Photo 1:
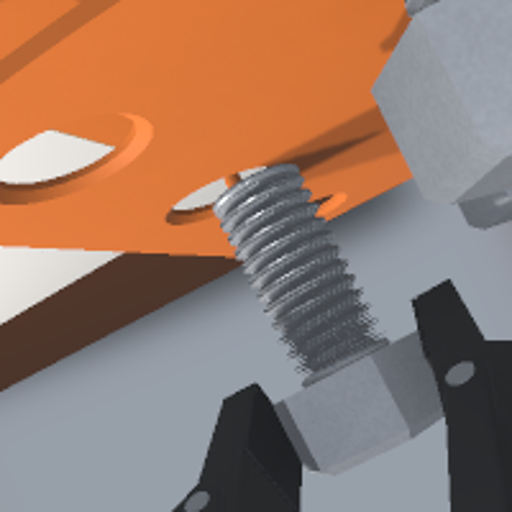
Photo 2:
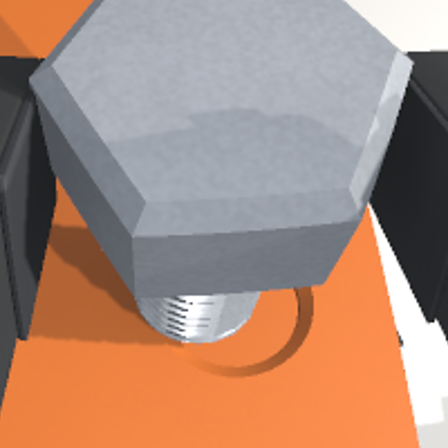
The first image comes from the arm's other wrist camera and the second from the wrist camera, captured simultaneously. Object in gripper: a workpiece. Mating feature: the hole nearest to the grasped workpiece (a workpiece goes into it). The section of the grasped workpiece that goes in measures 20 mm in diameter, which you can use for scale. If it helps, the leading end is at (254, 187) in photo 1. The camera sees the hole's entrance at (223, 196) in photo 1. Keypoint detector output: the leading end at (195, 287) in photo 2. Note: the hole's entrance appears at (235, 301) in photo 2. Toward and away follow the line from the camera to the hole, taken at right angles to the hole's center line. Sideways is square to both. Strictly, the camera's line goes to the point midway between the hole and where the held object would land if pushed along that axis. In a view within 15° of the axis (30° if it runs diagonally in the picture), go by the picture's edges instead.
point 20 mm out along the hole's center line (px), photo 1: (263, 287)
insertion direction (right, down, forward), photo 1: [-0.41, -0.90, 0.14]
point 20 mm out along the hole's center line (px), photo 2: (259, 253)
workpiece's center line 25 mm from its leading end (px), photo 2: (206, 220)
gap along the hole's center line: 1 mm
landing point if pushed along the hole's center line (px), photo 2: (195, 288)
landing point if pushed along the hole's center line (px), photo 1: (253, 184)

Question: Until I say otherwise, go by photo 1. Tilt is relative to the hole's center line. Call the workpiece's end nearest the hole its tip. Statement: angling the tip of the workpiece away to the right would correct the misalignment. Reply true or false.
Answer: true

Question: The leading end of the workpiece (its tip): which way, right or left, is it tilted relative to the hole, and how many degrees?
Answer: Left, 3.0°

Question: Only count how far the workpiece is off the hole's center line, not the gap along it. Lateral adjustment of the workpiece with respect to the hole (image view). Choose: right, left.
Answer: Left

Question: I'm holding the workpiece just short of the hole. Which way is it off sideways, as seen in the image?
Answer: Right.

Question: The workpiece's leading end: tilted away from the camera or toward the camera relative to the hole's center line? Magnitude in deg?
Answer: 0.8 degrees away
